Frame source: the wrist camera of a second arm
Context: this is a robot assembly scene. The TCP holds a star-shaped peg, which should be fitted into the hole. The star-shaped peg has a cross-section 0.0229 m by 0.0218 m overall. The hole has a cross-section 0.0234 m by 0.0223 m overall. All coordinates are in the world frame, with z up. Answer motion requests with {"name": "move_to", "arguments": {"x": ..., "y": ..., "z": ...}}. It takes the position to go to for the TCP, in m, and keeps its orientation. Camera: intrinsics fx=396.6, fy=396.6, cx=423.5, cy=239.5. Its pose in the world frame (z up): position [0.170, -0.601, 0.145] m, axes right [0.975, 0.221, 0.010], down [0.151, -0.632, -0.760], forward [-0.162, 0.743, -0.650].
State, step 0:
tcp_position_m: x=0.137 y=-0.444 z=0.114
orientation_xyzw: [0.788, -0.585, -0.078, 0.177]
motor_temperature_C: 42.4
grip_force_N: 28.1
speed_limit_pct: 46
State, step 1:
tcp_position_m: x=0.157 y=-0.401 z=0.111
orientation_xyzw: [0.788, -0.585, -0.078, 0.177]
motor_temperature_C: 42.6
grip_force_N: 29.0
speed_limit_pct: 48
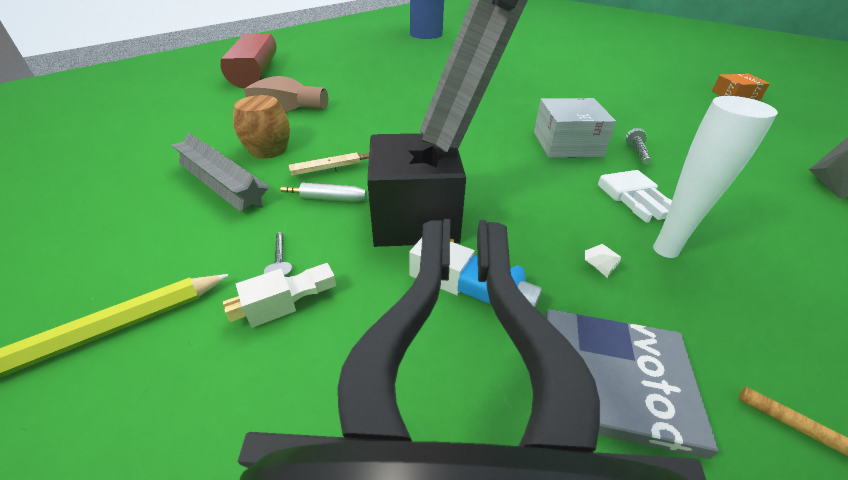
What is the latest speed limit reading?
48%
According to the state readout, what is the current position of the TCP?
x=0.157 y=-0.401 z=0.111
